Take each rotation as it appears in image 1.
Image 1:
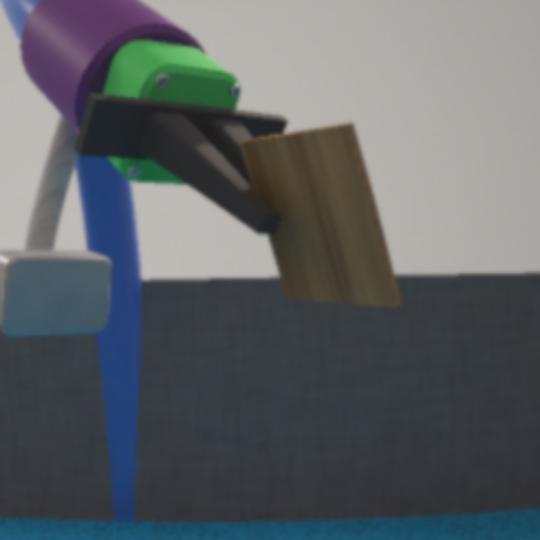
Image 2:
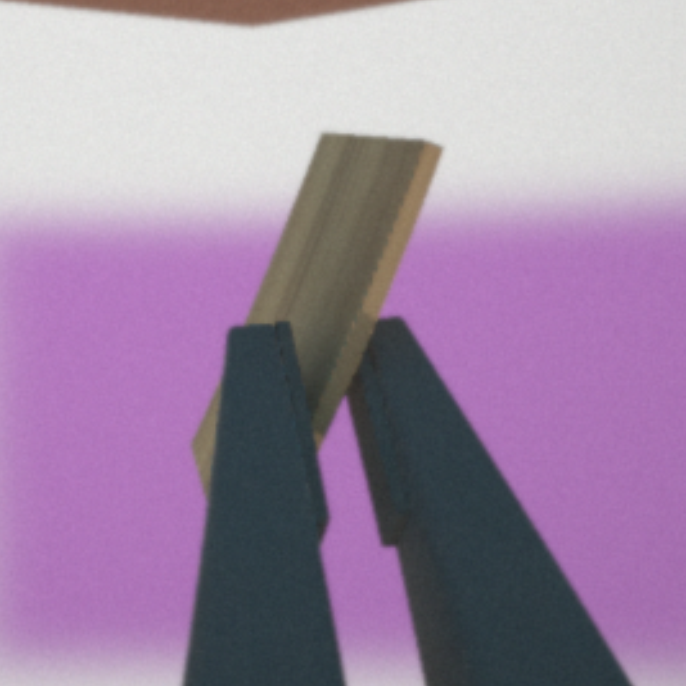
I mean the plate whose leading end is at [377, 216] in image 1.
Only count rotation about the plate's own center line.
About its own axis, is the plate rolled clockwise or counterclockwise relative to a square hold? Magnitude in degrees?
Counterclockwise, 22°

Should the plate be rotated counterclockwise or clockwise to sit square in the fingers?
Clockwise

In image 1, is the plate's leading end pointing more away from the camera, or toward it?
Toward
